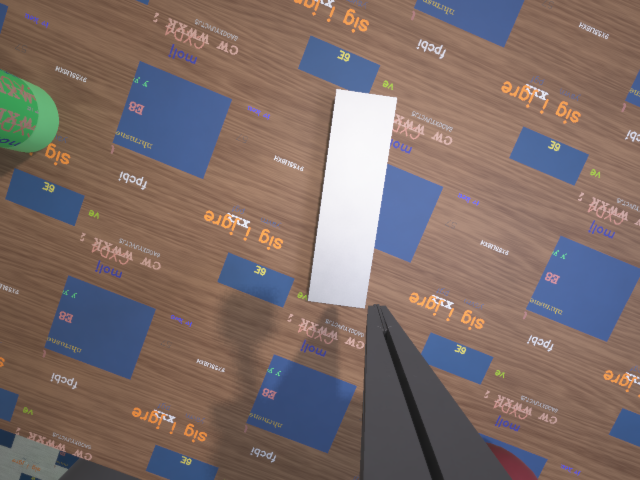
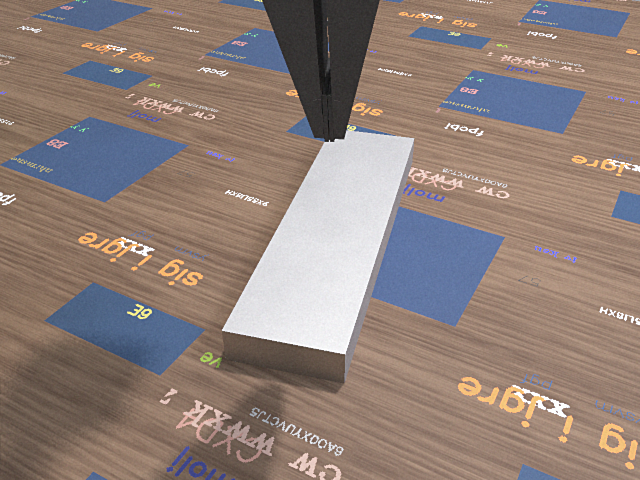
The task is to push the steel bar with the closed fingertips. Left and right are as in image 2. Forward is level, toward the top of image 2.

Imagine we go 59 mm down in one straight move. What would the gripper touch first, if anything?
Nothing
